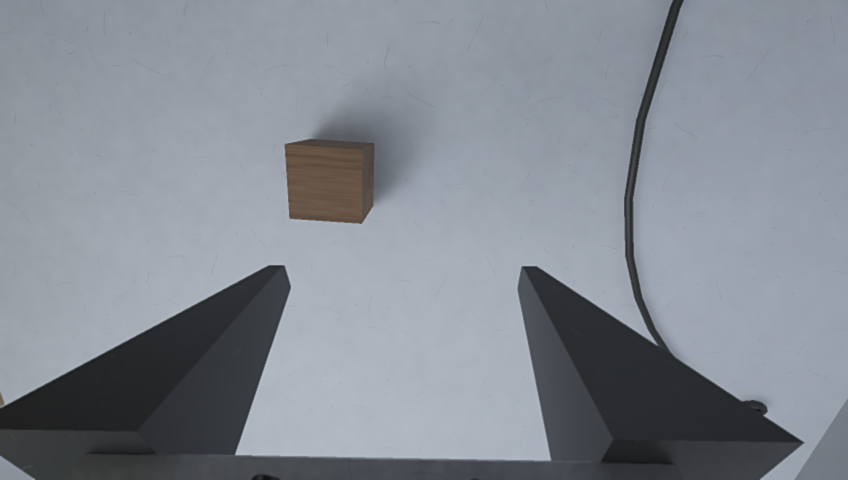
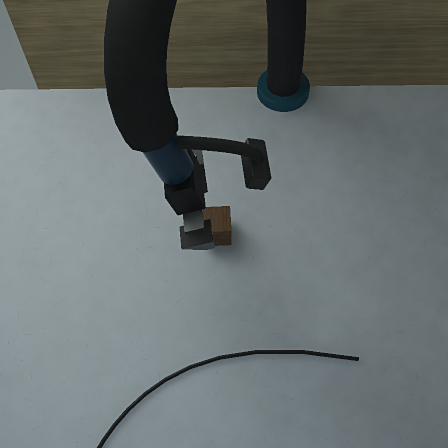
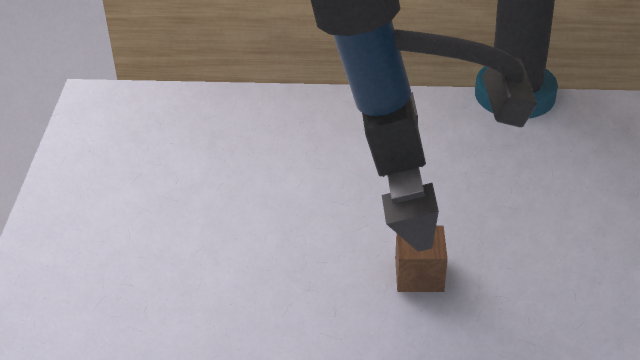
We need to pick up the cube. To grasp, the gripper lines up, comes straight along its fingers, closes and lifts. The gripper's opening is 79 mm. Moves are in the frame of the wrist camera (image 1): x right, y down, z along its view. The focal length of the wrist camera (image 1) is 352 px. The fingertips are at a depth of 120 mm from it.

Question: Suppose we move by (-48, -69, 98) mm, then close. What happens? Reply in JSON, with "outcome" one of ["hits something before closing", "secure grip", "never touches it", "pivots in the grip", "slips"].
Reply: {"outcome": "secure grip"}
